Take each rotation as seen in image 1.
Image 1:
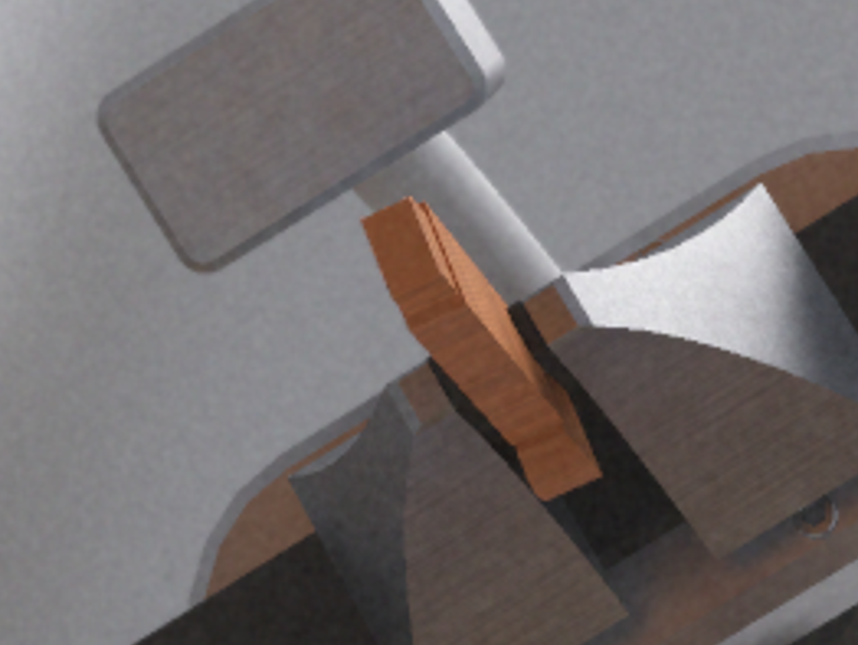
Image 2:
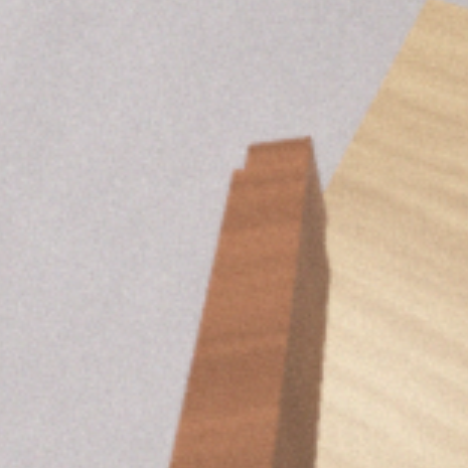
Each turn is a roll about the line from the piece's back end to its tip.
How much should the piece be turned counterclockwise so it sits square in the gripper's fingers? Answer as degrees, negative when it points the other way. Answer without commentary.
+7
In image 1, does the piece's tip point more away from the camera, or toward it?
toward
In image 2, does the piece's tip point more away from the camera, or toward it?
away
